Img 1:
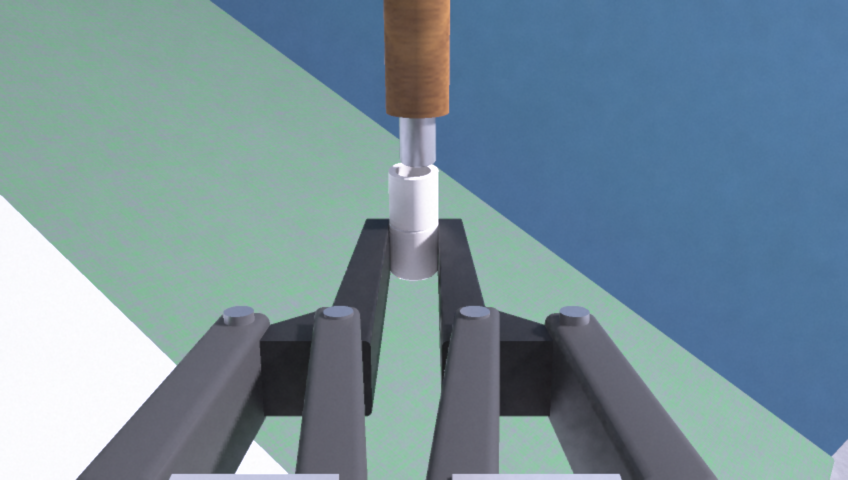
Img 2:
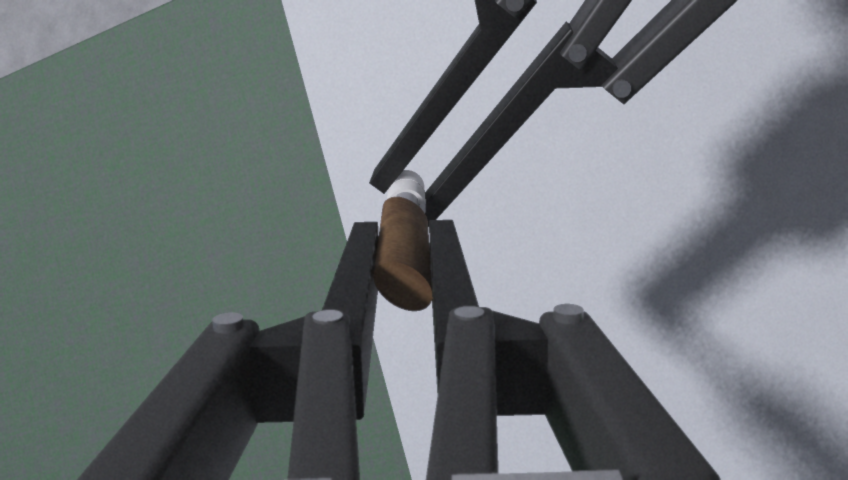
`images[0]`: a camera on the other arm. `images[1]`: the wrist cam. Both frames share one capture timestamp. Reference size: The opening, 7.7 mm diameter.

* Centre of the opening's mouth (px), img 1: (413, 170)
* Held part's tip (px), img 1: (417, 161)
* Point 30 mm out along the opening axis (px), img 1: (412, 28)
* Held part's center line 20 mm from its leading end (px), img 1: (417, 67)
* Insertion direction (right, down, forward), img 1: [0.00, 0.90, 0.43]
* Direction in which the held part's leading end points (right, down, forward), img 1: [0.00, 0.90, 0.43]
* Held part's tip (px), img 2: (405, 205)
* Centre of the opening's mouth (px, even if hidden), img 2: (405, 208)
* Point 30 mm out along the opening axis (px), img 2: (404, 242)
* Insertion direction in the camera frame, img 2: [-0.02, -0.29, 0.96]
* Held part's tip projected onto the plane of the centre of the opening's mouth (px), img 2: (405, 202)
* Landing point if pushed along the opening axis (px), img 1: (417, 172)

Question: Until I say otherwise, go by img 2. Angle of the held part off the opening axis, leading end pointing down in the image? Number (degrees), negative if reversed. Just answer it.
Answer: 0

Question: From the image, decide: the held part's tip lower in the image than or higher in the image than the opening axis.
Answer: Higher
